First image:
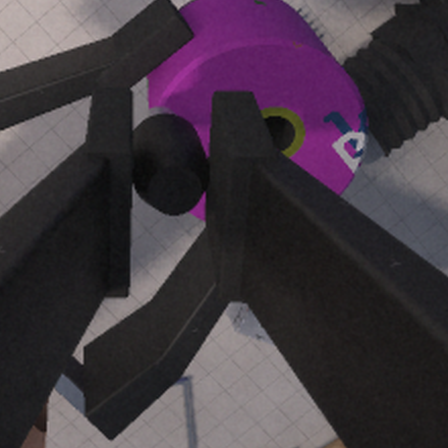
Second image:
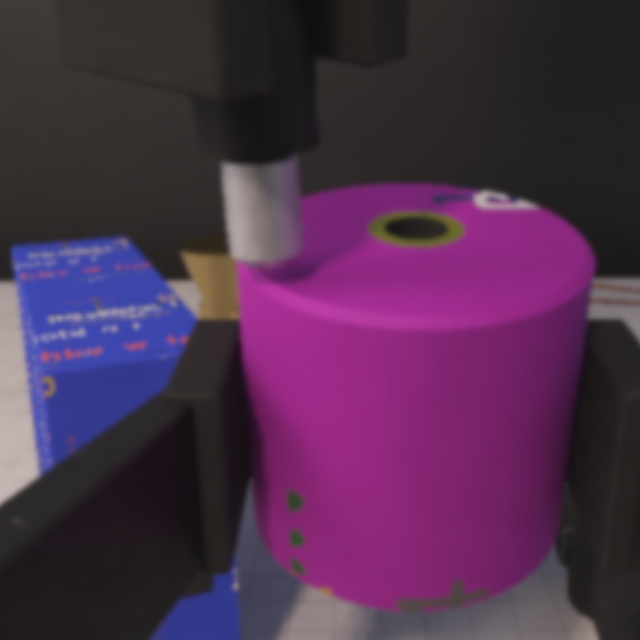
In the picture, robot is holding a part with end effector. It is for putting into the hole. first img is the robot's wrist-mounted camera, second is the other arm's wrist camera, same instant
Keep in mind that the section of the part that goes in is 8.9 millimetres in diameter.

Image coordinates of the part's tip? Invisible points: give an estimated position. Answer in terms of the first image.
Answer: [158, 123]

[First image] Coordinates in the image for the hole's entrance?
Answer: [274, 134]

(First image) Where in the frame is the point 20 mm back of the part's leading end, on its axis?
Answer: [167, 159]

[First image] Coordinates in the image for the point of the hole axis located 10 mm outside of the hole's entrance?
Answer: [282, 155]

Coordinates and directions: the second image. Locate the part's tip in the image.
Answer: [267, 260]

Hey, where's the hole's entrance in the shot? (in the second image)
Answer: [416, 228]

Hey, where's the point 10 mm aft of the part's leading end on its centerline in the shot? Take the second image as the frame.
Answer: [261, 180]

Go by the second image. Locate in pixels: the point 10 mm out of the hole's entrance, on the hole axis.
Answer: [418, 160]

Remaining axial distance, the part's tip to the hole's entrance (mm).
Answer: 2.8 mm

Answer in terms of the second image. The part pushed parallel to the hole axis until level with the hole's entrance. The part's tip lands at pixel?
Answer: [268, 281]

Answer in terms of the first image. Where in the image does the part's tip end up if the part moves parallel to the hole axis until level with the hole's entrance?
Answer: [158, 118]

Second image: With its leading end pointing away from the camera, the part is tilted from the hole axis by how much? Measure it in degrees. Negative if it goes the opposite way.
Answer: -5.4

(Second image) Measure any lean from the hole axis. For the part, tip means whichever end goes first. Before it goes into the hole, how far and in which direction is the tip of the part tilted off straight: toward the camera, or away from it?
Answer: 5.4° toward the camera

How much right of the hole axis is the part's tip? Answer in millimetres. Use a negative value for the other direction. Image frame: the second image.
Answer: -19.4

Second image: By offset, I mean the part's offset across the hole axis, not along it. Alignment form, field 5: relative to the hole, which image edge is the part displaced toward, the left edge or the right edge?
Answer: Left edge

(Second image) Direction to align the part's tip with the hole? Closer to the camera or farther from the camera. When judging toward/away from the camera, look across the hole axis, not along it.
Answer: Farther

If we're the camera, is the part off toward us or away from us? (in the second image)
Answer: toward us

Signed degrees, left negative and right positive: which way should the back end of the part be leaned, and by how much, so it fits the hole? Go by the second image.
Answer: +2.3°

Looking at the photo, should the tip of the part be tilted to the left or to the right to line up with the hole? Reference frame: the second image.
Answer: To the left.
